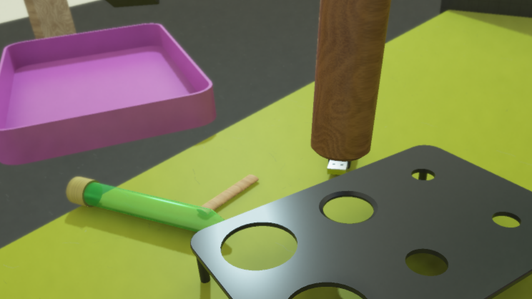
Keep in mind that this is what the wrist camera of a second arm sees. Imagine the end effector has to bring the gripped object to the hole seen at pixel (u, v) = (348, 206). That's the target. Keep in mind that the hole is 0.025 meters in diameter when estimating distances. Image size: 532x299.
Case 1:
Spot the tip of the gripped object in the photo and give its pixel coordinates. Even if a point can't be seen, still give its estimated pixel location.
(339, 150)
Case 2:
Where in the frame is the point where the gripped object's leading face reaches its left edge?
(315, 148)
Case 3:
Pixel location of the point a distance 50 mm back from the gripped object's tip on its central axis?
(353, 22)
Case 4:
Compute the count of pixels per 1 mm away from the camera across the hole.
1.1
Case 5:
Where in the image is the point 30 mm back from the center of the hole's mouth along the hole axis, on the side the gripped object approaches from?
(350, 152)
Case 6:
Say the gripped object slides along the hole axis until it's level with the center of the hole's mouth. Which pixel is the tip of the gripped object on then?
(338, 233)
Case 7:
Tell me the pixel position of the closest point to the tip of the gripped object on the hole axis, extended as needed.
(351, 126)
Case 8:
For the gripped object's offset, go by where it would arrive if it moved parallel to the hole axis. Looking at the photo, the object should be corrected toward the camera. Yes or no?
No
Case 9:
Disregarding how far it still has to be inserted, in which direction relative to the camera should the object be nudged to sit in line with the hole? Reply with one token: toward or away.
away
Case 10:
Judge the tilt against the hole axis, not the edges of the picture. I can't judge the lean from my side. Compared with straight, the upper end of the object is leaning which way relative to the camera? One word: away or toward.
away
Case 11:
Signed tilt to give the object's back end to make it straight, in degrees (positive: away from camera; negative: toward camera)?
-3°
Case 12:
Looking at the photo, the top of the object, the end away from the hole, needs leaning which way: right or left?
left
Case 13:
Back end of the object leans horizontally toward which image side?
Right
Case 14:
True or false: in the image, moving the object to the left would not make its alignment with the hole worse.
False
